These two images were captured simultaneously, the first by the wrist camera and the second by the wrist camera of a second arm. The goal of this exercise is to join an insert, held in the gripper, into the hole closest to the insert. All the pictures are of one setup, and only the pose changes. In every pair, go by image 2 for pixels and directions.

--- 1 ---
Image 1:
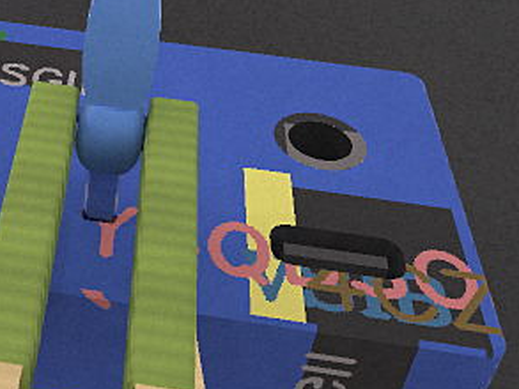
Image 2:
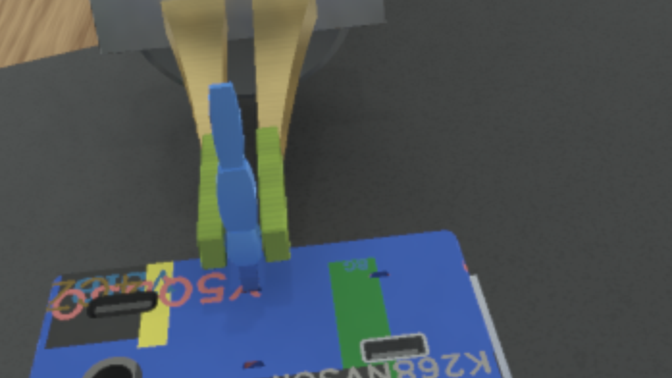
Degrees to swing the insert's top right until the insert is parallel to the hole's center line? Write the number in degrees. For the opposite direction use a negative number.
0.0

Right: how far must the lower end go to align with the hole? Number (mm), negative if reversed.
0.0

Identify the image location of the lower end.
(251, 288)

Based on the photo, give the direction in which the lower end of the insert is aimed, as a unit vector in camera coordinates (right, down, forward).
[0.09, 0.88, 0.47]

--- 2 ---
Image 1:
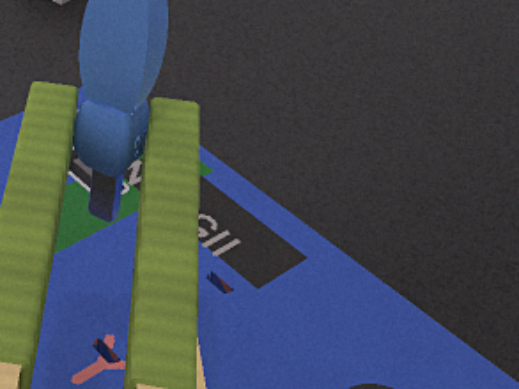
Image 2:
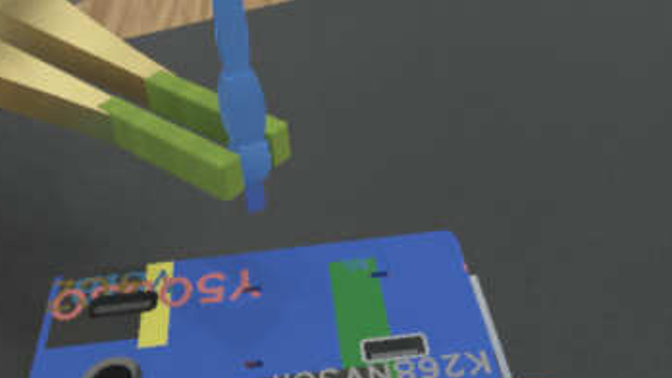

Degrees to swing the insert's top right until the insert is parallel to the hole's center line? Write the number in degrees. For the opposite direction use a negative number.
0.0

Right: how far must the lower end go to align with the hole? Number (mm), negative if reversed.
-3.7

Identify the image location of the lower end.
(256, 209)

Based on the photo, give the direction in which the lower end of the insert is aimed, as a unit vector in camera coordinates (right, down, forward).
[0.09, 0.88, 0.47]

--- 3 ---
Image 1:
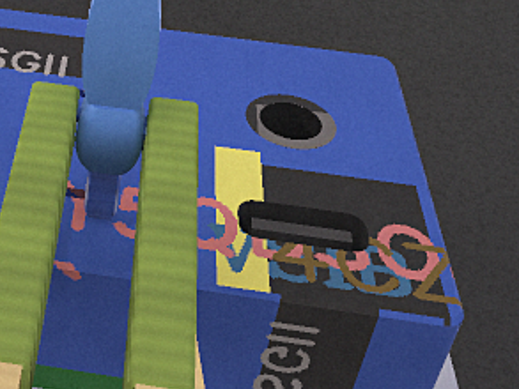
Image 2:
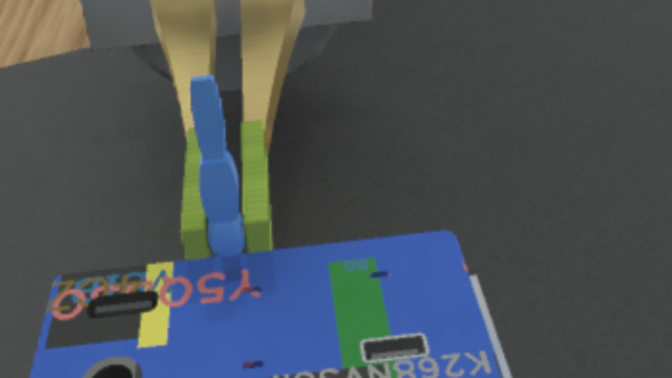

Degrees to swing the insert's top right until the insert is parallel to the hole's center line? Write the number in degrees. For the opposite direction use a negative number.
0.0

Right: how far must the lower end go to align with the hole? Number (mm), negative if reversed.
+3.5

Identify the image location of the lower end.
(234, 279)

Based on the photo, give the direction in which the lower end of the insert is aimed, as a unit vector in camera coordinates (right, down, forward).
[0.09, 0.88, 0.47]

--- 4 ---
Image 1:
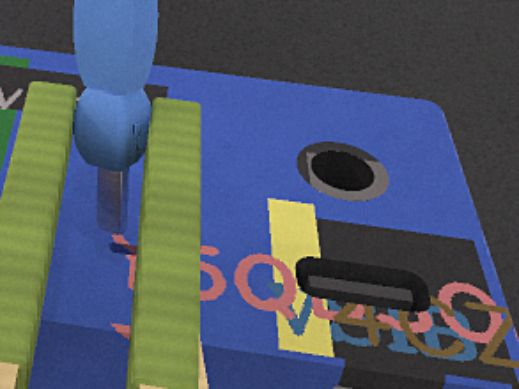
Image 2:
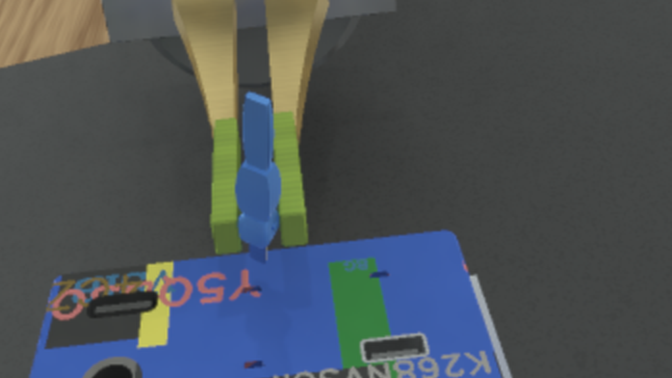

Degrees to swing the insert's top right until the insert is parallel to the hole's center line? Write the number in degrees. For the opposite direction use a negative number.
-4.3

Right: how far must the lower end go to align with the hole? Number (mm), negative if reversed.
-2.7

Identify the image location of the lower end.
(258, 259)

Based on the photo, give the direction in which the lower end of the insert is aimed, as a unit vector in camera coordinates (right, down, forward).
[-0.03, 0.72, 0.69]

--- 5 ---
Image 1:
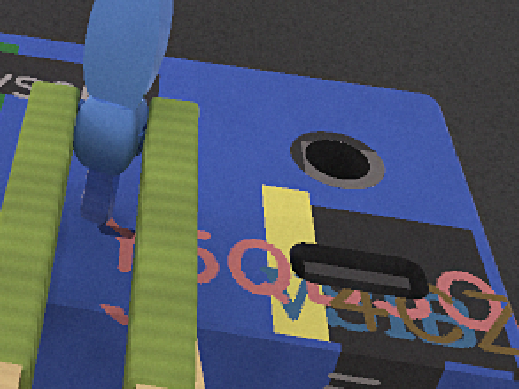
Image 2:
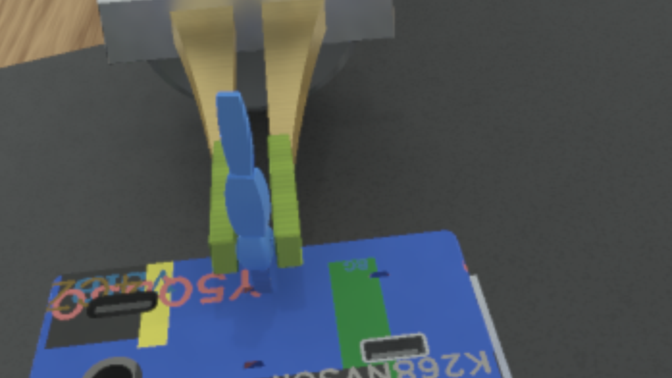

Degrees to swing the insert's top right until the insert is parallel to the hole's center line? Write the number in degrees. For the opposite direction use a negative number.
+1.7

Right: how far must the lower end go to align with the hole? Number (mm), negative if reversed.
-2.9

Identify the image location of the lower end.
(264, 291)

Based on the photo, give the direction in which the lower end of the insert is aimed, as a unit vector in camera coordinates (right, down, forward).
[0.11, 0.86, 0.51]

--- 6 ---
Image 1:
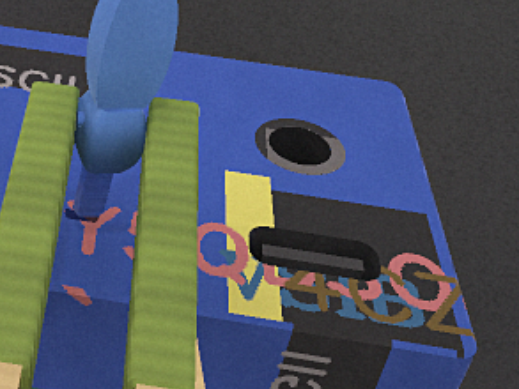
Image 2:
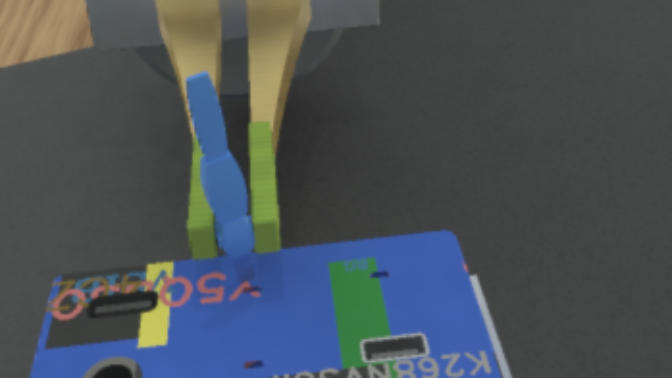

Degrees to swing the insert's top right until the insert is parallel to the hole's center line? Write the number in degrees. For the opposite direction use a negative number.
+3.9

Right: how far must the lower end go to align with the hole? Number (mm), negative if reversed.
+0.7

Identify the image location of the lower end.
(246, 280)

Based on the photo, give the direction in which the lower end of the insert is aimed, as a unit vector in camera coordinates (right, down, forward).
[0.16, 0.88, 0.45]
